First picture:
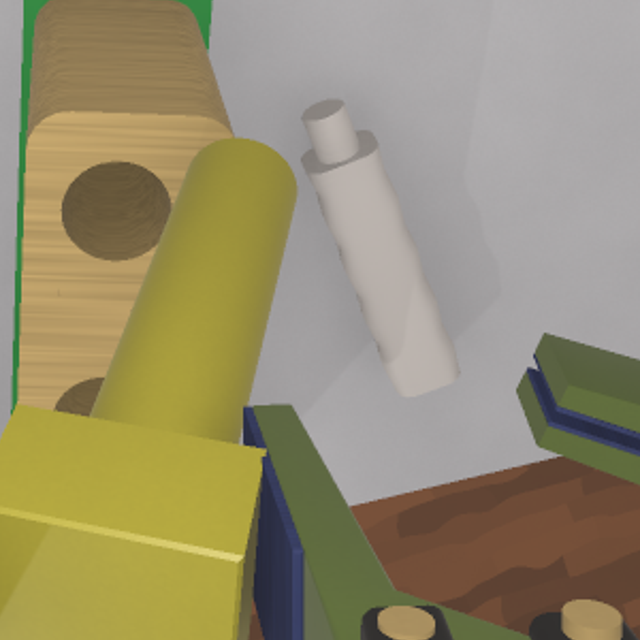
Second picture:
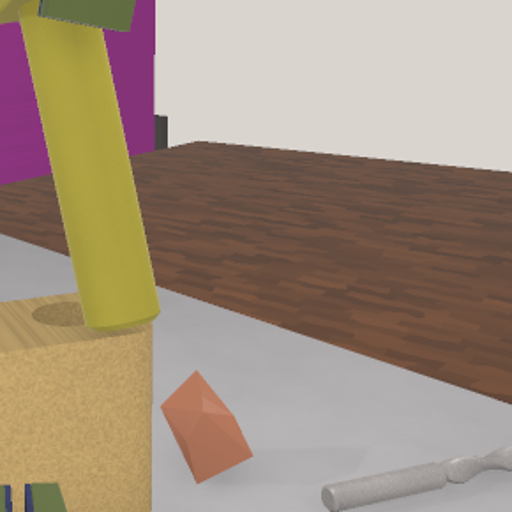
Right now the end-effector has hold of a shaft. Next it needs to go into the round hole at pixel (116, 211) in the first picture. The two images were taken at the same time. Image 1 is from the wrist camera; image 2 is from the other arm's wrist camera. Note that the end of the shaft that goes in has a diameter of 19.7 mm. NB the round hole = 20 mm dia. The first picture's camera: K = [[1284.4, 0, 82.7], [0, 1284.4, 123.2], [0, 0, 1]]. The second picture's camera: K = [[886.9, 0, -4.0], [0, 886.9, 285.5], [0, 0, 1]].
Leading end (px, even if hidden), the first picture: (242, 183)
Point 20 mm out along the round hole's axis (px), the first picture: (121, 264)
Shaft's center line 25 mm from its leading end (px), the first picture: (218, 259)
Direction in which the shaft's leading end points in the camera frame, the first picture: [0.26, -0.45, 0.86]
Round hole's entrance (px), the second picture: (67, 313)
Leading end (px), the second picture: (124, 324)
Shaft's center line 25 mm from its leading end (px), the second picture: (104, 229)
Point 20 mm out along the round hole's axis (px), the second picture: (65, 244)
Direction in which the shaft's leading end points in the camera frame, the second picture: [0.22, 0.97, 0.07]
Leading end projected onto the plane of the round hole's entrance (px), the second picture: (124, 336)
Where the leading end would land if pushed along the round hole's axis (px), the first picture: (239, 175)

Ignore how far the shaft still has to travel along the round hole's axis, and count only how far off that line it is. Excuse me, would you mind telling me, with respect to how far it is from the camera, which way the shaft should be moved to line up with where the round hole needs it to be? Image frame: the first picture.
Farther from the camera

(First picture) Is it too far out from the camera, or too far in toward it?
Too far in toward the camera, 2.5 mm.

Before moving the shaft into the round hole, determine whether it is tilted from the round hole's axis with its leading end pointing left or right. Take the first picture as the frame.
Right

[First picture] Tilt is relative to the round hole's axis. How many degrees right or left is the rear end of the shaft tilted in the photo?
16.7° left.

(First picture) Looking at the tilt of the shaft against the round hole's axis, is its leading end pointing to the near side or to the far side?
Near side

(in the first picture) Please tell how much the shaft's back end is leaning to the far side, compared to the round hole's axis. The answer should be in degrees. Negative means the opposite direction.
2.2

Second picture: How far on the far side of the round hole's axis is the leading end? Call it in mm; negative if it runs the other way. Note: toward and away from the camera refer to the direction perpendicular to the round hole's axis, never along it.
-17.4

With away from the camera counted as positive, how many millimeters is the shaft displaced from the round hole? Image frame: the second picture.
-17.4 mm
